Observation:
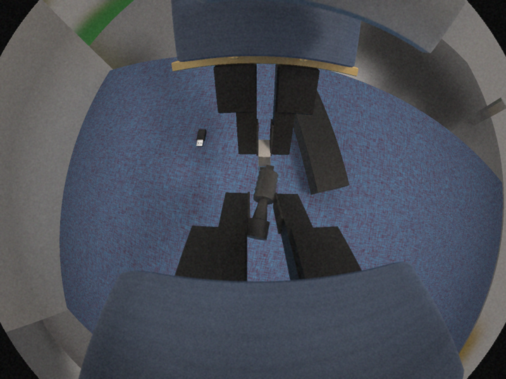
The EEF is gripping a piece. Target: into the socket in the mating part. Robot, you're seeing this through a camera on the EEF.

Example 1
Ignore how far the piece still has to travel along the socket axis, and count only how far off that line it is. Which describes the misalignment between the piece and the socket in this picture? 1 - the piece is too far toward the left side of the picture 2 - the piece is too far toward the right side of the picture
2
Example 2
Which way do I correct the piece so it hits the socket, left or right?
left
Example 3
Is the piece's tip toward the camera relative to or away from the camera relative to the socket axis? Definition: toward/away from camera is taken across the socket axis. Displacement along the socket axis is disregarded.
Toward
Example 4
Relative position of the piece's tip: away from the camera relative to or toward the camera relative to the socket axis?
Toward
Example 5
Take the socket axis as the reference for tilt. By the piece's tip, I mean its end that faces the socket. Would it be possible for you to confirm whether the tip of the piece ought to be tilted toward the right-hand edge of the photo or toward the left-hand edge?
It ought to be tilted toward the left-hand edge.
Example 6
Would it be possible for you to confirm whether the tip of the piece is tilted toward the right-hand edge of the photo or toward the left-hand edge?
It is tilted toward the right-hand edge.
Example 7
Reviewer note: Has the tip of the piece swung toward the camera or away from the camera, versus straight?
The tip has swung 16° away from the camera.
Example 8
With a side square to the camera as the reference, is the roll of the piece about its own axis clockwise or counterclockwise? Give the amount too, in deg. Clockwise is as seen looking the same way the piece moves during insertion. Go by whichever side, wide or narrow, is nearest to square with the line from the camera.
Unclear from this view: somewhere between 30° clockwise and 29° counterclockwise. I'd look again from closer, or from another side.
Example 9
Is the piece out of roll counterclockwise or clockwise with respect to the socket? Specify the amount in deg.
Can't tell exactly from this view: somewhere between 36° clockwise and 23° counterclockwise. A closer look or another angle would help.
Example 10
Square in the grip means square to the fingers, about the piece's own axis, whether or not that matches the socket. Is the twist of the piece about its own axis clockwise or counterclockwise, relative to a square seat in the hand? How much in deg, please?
Can't tell exactly from this view: somewhere between 25° clockwise and 34° counterclockwise. I'd look again from closer, or from another side.
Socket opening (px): (264, 168)
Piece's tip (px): (269, 167)
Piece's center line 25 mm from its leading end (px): (264, 197)
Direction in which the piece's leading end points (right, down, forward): [0.20, -0.82, 0.54]
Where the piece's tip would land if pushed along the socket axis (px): (269, 164)
